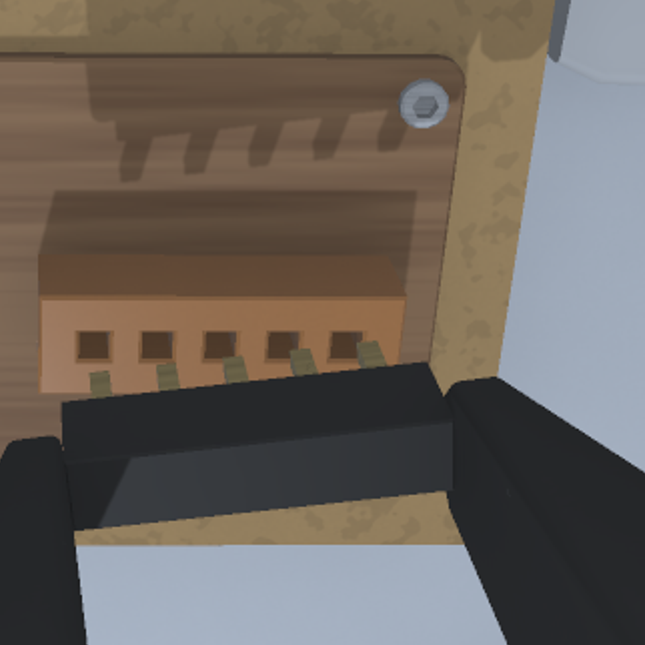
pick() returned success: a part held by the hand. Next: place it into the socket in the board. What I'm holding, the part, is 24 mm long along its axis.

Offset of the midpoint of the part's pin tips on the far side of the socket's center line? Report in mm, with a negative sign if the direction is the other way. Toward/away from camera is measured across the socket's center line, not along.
-3.0
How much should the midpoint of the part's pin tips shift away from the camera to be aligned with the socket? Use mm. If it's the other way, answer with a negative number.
3.0
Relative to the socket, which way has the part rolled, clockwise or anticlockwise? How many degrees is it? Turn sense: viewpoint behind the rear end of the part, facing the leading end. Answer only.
Anticlockwise, 7°
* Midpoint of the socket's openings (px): (220, 346)
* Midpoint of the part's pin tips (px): (233, 365)
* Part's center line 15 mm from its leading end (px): (249, 432)
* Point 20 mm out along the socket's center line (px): (240, 431)
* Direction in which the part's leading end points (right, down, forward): [-0.02, -0.43, 0.90]
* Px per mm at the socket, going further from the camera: 6.9
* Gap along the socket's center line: 10.1 mm
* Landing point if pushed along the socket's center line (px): (223, 325)
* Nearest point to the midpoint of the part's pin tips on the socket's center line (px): (230, 387)
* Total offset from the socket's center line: 3.1 mm
